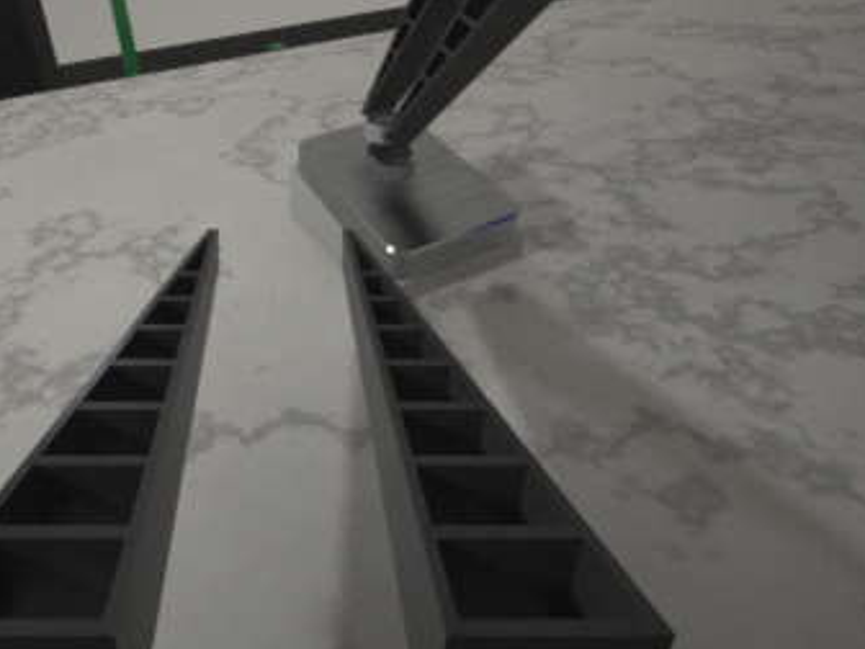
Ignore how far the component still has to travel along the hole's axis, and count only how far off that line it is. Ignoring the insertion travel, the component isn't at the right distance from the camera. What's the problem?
It's too far from the camera.
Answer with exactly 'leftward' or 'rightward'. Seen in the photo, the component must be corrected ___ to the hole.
rightward
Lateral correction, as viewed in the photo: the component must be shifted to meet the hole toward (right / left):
Right
